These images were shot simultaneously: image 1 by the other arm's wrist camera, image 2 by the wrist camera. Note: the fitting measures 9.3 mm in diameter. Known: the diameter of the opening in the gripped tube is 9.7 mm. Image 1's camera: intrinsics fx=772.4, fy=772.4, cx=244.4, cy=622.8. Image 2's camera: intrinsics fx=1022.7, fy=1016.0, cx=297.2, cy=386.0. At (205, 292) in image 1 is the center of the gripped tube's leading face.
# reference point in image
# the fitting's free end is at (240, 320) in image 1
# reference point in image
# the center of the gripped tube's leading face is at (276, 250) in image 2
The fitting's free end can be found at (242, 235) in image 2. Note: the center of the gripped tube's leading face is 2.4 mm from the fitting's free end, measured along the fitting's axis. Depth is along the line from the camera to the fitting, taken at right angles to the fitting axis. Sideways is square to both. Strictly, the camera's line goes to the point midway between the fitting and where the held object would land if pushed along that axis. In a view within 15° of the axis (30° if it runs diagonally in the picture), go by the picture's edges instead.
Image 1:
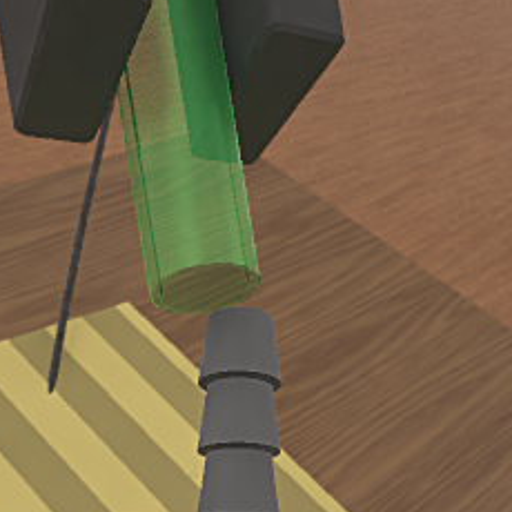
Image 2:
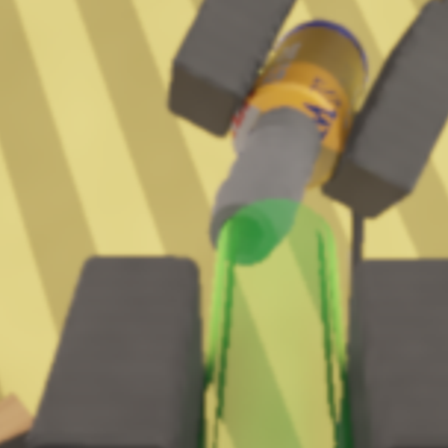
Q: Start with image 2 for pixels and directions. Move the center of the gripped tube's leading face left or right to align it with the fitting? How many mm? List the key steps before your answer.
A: Leading end at (276, 250), fitting at (242, 235)
Gap along the axis ≈ 2.4 mm
Pushed straight on, it lands at (280, 241)
Its miss has a component of 37.5 px right
Scale that way ≈ 9.62 px/mm
Offset = 37.5 / 9.62 = 3.9 mm
Answer: left, 3.9 mm
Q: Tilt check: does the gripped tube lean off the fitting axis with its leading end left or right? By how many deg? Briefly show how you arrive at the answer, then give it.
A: Leading end at (276, 250)
30 mm back along its center line: (275, 434)
If it were straight, that would be at (214, 412)
The difference has a component of 65.1 px right
At about 12.78 px/mm, that's 65.1 / 12.78 = 5.1 mm
Its rear end leans asin(5.1 / 30) = 10° that way, so its leading end points left
Answer: left, 10°
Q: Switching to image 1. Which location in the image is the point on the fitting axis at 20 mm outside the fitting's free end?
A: (242, 139)
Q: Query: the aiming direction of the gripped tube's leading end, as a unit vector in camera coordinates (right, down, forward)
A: [0.16, 0.99, 0.01]
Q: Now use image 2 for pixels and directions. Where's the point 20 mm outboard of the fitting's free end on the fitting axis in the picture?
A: (199, 327)
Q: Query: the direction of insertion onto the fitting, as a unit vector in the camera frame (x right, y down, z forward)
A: [0.14, -0.53, 0.83]
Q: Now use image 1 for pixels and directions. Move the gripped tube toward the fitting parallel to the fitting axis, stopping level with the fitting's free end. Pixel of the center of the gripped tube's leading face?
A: (205, 314)
